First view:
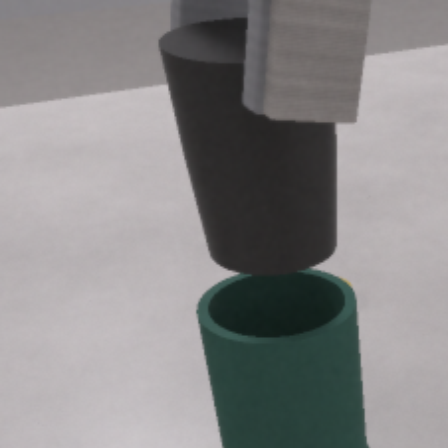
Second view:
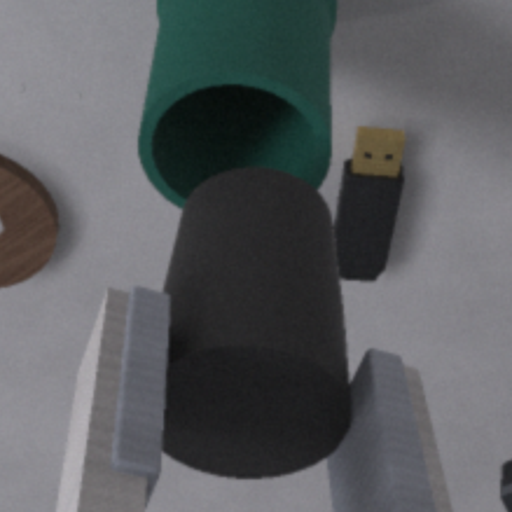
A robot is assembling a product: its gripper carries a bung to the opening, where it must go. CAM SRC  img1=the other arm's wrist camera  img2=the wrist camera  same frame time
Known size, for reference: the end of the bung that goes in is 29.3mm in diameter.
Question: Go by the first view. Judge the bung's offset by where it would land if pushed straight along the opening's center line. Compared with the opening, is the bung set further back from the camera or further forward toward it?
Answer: Further forward

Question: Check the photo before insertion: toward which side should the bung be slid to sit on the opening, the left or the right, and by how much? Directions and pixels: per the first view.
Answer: The left, 0.8 mm
